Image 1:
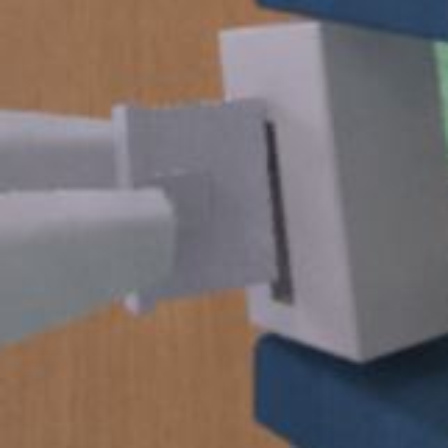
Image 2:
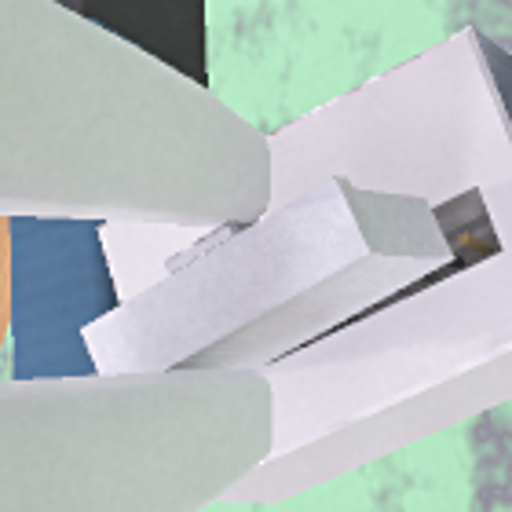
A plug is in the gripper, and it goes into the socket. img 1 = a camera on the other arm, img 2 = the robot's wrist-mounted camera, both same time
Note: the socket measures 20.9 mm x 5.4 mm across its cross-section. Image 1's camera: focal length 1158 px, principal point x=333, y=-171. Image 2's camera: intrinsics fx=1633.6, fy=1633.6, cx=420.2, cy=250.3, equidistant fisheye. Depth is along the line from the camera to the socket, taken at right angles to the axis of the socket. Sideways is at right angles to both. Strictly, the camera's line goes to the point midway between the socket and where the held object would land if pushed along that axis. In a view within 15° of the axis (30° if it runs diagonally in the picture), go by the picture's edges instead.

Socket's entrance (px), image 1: x=272, y=211
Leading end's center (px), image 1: x=263, y=185
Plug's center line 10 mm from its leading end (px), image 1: x=182, y=198
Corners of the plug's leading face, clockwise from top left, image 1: x=248, y=97, x=263, y=96, x=279, y=280, x=263, y=275
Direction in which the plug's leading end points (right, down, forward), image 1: [0.90, -0.01, 0.44]
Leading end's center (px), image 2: x=328, y=292
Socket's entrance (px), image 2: x=369, y=277
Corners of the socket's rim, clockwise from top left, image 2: x=244, y=302, x=477, y=185, x=503, y=251, x=265, y=366
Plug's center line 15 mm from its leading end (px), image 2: x=230, y=292
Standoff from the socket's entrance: 0.9 mm
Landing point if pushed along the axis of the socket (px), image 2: x=334, y=293
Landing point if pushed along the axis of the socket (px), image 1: x=270, y=184
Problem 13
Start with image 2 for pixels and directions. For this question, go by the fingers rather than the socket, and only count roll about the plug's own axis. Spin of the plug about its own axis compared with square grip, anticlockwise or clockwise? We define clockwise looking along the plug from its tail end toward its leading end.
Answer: Anticlockwise
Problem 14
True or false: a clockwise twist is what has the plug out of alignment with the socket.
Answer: False
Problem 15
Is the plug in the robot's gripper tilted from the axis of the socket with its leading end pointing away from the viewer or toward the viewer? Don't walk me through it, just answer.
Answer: Away
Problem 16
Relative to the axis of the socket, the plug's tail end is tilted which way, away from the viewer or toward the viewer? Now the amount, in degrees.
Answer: Toward, 2.7°
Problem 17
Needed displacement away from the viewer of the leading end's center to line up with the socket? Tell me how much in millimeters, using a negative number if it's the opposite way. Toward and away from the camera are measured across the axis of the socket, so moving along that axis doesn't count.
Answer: -2.4
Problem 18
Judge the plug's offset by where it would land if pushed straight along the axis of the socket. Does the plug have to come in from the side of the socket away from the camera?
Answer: Yes
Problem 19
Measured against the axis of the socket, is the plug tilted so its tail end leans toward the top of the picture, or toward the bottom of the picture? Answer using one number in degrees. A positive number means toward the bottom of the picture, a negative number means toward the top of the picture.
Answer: 7.2
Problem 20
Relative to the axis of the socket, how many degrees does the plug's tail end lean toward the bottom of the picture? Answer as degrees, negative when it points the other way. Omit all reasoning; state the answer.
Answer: 7.2
